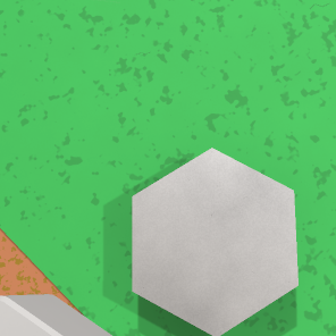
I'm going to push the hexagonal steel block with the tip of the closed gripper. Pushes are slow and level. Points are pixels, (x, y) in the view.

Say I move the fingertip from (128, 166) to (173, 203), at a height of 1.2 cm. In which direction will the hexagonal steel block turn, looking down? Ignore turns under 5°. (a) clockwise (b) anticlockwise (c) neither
c
